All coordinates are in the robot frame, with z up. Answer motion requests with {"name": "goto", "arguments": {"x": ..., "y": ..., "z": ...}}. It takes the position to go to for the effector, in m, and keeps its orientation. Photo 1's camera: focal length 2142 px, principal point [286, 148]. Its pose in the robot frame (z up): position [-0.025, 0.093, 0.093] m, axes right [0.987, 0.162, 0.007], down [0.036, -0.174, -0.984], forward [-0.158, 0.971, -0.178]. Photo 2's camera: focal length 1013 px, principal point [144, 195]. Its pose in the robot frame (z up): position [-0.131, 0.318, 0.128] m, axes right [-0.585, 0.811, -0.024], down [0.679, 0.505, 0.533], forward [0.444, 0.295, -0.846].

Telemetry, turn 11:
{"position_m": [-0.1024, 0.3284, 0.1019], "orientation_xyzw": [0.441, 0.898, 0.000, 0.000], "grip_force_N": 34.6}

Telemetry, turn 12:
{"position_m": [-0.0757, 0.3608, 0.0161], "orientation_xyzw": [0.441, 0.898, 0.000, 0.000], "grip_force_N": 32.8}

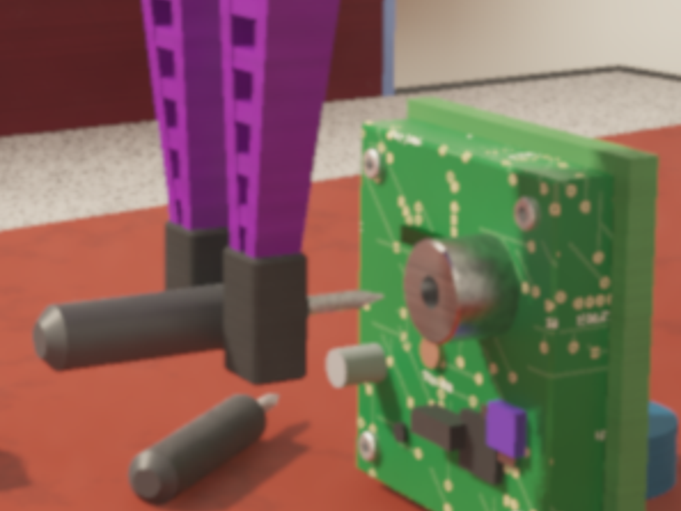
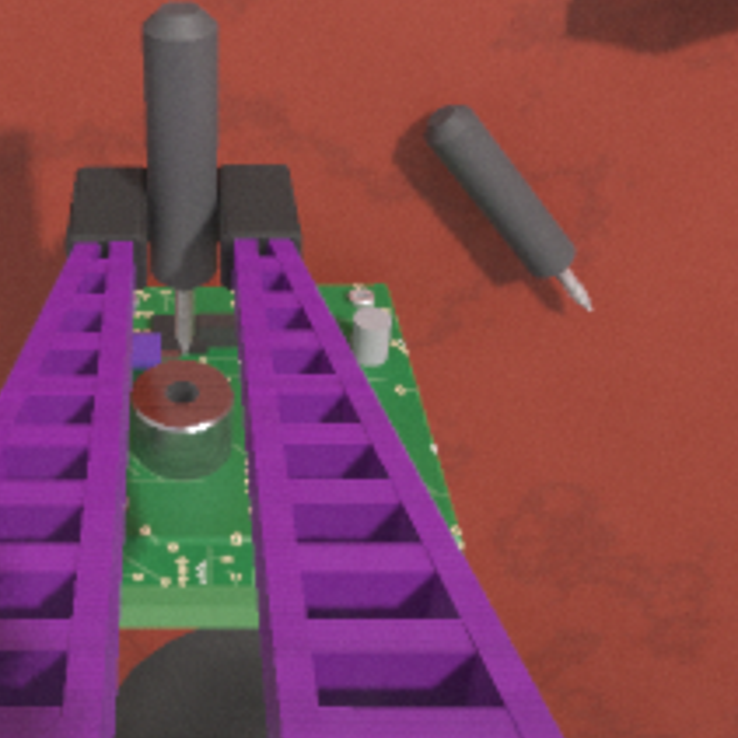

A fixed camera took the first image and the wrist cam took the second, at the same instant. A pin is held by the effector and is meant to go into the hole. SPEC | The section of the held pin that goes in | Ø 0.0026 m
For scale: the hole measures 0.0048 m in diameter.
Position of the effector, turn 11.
[-0.1024, 0.3284, 0.1019]
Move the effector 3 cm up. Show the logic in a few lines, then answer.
Now at [-0.0757, 0.3608, 0.0161]
Move by [0.0000, 0.0000, 0.0300]
x: -0.0757 + 0.0000 = -0.0757
y: 0.3608 + 0.0000 = 0.3608
z: 0.0161 + 0.0300 = 0.0461
Answer: {"name": "goto", "arguments": {"x": -0.0757, "y": 0.3608, "z": 0.0461}}
